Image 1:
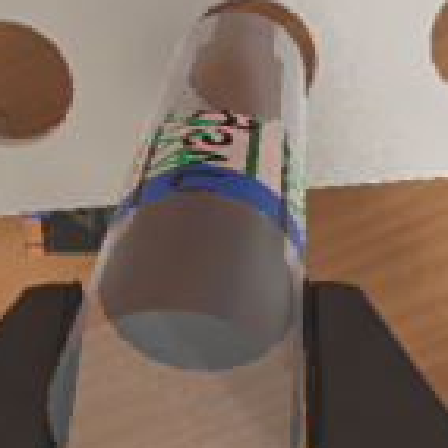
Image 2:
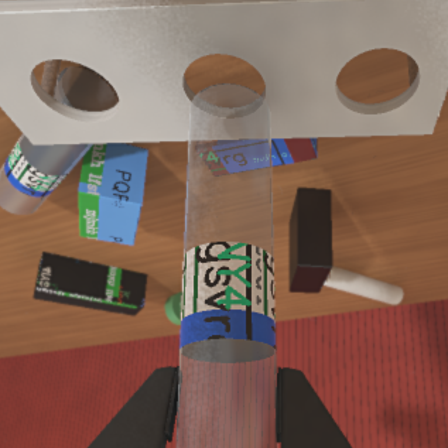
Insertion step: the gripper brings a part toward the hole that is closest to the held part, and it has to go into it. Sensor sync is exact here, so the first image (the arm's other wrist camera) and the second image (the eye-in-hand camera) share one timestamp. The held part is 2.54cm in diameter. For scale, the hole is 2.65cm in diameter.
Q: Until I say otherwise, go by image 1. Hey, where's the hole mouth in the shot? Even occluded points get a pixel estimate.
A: [249, 62]
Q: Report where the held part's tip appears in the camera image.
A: [237, 74]
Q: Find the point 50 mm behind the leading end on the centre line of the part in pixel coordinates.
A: [217, 186]
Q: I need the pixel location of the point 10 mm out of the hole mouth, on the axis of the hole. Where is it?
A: [249, 79]
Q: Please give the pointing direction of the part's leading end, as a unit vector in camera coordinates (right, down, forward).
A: [0.04, -0.43, 0.90]
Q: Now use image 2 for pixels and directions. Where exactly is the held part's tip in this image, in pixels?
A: [230, 112]
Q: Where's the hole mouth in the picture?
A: [224, 88]
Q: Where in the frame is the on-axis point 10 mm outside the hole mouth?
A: [223, 114]
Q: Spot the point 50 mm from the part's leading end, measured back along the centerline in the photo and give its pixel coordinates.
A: [229, 255]
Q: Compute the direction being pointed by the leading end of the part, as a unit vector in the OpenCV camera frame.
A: [-0.03, -0.95, 0.30]
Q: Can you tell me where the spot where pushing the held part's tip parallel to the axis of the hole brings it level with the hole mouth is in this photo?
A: [231, 90]
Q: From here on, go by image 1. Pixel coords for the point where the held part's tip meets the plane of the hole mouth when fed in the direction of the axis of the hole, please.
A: [238, 60]
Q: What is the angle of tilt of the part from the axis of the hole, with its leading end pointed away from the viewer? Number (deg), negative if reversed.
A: -1
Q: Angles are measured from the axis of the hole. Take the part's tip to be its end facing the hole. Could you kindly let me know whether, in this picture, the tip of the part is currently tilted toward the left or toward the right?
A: The tip is tilted toward the right.
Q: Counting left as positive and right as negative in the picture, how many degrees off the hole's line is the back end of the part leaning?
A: 2°
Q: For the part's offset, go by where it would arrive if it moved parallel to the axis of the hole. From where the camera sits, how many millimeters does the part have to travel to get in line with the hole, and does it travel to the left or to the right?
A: 2.2 mm, to the right
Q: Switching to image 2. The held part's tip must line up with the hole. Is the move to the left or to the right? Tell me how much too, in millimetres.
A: Left, 2.3 mm
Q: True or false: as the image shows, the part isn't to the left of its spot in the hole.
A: True
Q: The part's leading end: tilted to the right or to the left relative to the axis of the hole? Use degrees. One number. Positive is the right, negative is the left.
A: -2
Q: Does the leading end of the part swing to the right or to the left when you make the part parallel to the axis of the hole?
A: Right
